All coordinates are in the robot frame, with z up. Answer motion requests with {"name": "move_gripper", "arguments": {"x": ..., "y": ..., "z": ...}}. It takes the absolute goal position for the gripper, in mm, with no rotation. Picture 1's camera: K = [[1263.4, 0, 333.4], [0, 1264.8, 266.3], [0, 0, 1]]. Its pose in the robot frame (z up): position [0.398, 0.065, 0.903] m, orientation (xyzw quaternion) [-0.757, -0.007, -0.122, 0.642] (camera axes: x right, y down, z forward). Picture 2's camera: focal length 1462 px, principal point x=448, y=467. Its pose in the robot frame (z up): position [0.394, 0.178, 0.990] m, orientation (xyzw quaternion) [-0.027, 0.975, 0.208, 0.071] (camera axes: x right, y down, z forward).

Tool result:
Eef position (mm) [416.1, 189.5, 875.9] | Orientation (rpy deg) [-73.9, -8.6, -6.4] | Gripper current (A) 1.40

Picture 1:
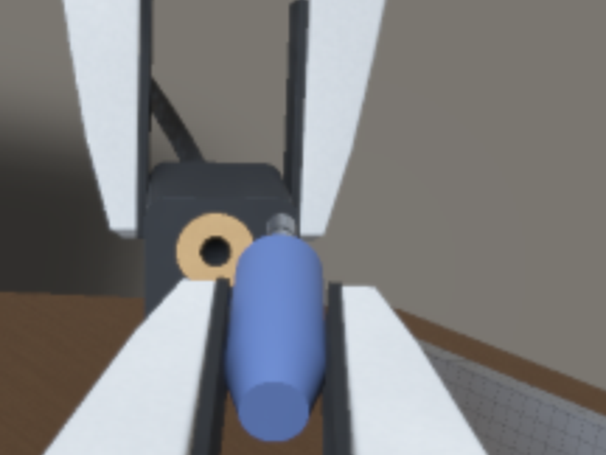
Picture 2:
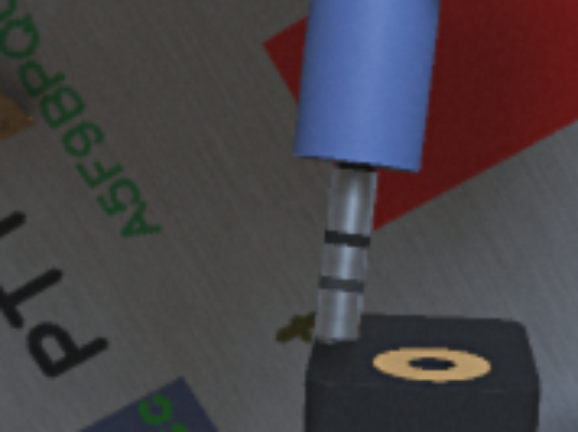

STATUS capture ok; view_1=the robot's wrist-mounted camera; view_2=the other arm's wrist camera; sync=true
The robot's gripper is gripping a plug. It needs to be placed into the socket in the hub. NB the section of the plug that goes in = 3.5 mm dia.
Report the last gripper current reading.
1.40 A

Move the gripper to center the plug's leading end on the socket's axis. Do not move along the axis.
{"name": "move_gripper", "arguments": {"x": 409.1, "y": 190.0, "z": 870.7}}
